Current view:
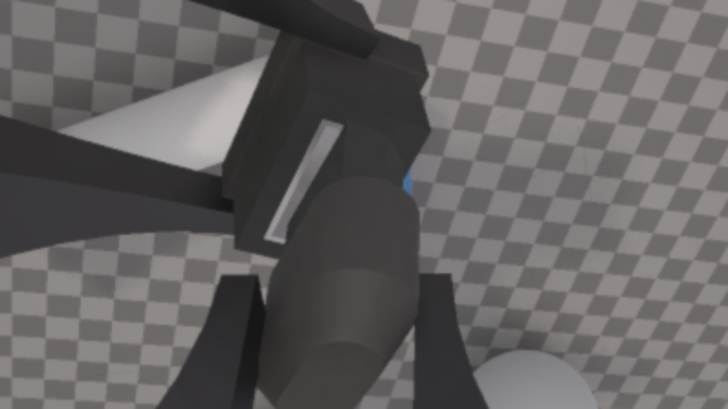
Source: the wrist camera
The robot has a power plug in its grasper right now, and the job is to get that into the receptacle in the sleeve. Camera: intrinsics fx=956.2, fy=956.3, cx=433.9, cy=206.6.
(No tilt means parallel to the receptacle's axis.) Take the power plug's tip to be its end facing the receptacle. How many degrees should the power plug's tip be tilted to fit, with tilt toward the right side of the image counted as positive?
-10°

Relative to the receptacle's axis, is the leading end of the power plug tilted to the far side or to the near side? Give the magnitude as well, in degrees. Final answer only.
Near side, 3°

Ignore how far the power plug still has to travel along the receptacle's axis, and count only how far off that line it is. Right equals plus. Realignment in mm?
-2.8 mm

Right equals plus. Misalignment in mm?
2.8 mm
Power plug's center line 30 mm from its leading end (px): (331, 355)
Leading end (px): (348, 185)
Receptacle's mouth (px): (330, 191)
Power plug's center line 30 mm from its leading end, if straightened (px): (373, 343)
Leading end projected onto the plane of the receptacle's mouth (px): (343, 148)
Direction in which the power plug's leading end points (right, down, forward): [0.00, -0.68, 0.73]

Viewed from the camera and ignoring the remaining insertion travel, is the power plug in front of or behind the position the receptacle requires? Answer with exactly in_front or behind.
in_front

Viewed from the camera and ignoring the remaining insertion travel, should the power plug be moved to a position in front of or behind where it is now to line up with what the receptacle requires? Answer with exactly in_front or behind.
behind
